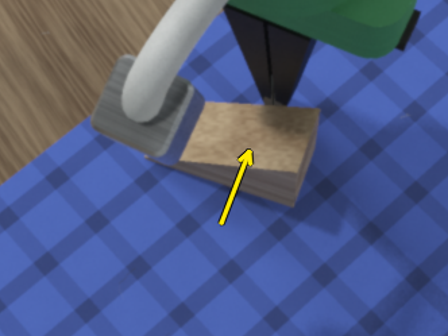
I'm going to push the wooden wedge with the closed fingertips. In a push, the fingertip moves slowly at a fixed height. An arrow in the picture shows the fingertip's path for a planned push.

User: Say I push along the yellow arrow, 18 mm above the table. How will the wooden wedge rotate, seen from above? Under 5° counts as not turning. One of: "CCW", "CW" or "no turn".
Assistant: no turn

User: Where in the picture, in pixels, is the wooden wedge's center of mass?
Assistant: (251, 148)

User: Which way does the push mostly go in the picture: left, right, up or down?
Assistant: up
